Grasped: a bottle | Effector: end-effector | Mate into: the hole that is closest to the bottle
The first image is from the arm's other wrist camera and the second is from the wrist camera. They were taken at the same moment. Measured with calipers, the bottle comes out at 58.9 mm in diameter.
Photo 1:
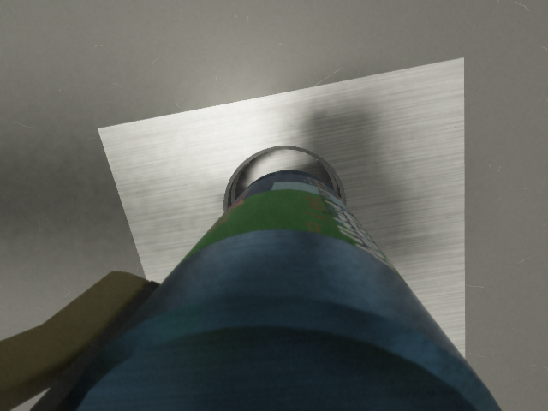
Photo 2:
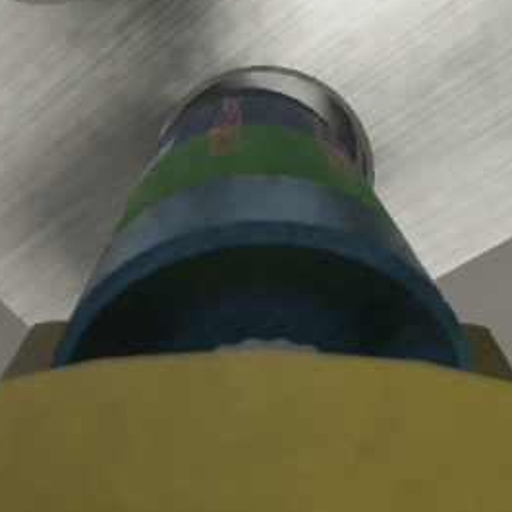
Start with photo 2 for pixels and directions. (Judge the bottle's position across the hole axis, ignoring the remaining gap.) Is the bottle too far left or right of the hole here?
left
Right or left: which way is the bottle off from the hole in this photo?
It's off to the left.
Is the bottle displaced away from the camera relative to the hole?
No
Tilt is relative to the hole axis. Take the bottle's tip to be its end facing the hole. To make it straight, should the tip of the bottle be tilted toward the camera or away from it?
The tip should be tilted 2° toward the camera.
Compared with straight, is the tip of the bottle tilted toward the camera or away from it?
The tip is tilted 2° away from the camera.
